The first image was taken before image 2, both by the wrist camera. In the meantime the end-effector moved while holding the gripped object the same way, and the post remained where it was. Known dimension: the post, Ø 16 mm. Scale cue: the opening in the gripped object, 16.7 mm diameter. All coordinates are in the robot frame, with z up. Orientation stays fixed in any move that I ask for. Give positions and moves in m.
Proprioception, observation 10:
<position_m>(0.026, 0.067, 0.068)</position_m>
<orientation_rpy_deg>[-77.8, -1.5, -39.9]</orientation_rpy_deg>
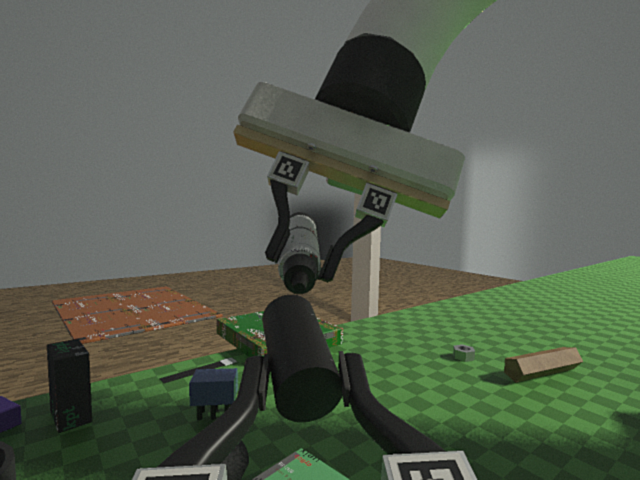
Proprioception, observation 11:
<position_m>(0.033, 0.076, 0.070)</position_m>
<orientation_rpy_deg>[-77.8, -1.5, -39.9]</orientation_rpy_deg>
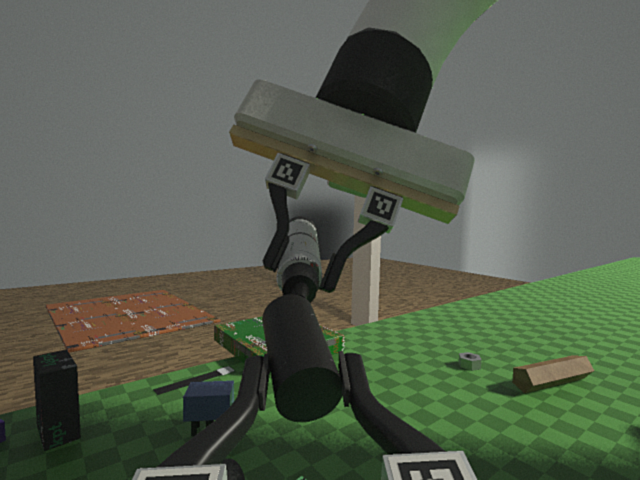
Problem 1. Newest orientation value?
[-77.8, -1.5, -39.9]
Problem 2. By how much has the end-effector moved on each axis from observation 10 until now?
(0.007, 0.009, 0.002)
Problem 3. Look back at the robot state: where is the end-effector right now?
(0.033, 0.076, 0.070)
